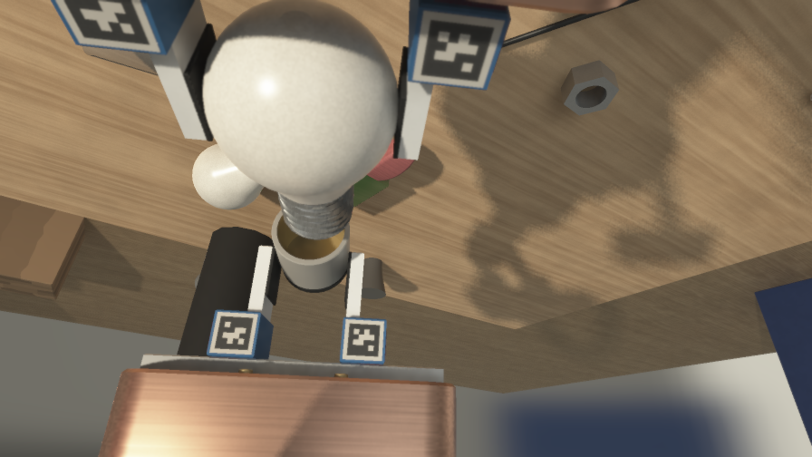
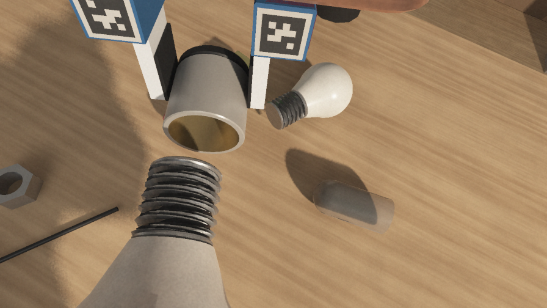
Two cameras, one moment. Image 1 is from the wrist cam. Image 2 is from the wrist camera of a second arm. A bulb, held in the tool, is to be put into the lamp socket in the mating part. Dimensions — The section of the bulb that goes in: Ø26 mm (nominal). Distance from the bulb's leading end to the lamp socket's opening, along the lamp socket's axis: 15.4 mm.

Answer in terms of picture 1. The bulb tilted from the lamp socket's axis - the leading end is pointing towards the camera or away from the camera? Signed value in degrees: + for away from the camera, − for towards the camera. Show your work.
If it were straight, the bulb would be seen about 31° from end-on
It's seen about 30° from end-on
Its back end leans 31 - 30 = 1° towards the camera, so its leading end points away from the camera
Final answer: 1
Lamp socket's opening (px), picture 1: (311, 229)
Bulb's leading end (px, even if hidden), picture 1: (318, 210)
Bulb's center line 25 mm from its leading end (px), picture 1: (314, 171)
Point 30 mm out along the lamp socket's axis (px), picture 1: (304, 187)
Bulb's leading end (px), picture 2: (187, 171)
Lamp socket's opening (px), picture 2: (204, 135)
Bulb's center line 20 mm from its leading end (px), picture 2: (176, 226)
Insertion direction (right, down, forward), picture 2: [0.03, -0.88, 0.47]
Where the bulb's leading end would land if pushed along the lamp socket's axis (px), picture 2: (194, 134)
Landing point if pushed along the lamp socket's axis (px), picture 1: (320, 229)
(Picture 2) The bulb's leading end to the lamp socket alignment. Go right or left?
Right
